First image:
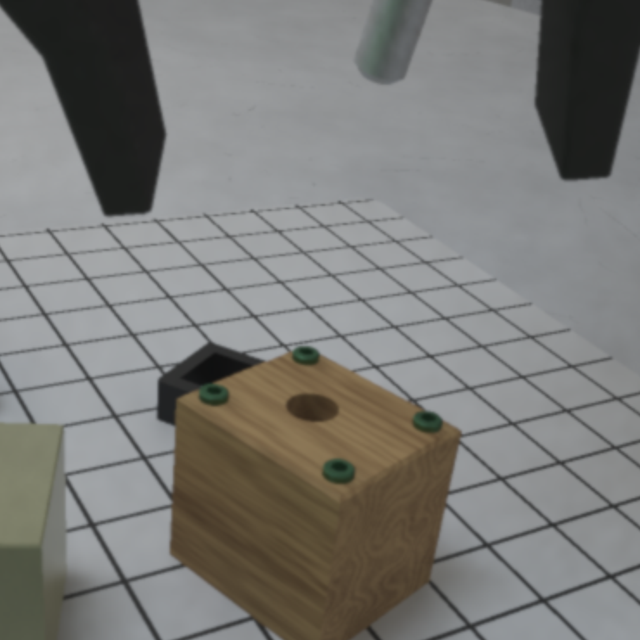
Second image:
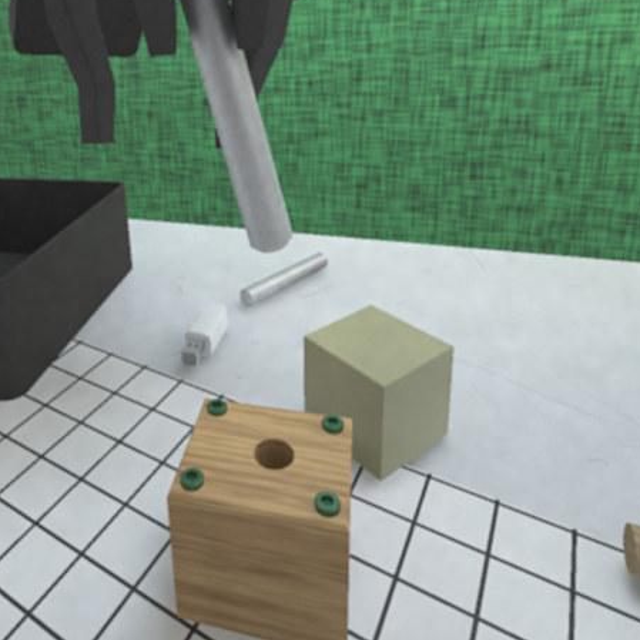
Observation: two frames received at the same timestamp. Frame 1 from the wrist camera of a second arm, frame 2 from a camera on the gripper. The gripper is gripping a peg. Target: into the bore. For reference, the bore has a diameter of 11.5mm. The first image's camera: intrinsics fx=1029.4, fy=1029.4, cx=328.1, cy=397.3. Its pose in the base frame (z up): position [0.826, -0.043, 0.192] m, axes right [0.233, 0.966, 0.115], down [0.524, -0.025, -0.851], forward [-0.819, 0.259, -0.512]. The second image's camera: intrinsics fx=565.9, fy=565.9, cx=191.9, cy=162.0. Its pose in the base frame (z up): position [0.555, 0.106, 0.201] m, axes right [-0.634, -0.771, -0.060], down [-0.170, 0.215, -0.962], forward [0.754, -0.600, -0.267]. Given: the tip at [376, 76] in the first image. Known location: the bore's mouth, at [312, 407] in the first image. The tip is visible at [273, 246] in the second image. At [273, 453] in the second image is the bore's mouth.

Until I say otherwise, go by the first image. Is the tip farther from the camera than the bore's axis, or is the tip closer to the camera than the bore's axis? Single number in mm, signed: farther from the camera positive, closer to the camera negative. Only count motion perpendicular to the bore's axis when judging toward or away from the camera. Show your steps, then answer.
The first image: tip at [376, 76], bore at [312, 407]
The second image: tip at [273, 246], bore at [273, 453]
Let g be the gap along the axis, d the offset away from the first image's camera, and s the offset to the right in the first image
s ≈ 4.0 mm
In the first image it looks 62.9 mm out along the axis: 0.85 g + 0.52 d - 0.01 s = 62.9
In the second image it looks 42.8 mm out along the axis: 0.73 g - 0.59 d - 0.33 s = 42.8
Solving: g = 68.2 mm, d = 9.6 mm
=> 9.6
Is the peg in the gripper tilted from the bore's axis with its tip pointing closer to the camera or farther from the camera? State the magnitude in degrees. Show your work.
If it were straight, the peg would be seen about 77° from end-on
It's seen about 69° from end-on
Its back end leans 77 - 69 = 8° closer to the camera, so its tip points farther from the camera
=> Farther, 8°
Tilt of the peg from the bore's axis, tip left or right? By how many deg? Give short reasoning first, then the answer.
Tip at [376, 76]
10 mm back along its center line: [394, 25]
If it were straight, that would be at [384, 20]
The difference has a component of 10.0 px right
At about 5.52 px/mm, that's 10.0 / 5.52 = 1.8 mm
Its back end leans asin(1.8 / 10) = 10° that way, so its tip points left
=> Left, 10°
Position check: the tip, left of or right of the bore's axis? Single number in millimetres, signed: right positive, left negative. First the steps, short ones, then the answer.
Tip at [376, 76], bore at [312, 407]
Gap along the axis ≈ 67.9 mm
Pushed straight in, it lands at [333, 387]
Its miss has a component of 18.6 px right
Scale that way ≈ 4.62 px/mm
Offset = 18.6 / 4.62 = 4.0 mm
=> 4.0
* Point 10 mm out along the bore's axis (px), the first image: [317, 366]
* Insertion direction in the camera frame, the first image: [-0.12, 0.85, 0.51]
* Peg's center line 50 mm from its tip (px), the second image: [214, 35]
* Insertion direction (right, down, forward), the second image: [0.06, 0.96, 0.27]
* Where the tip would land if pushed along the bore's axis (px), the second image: [278, 483]
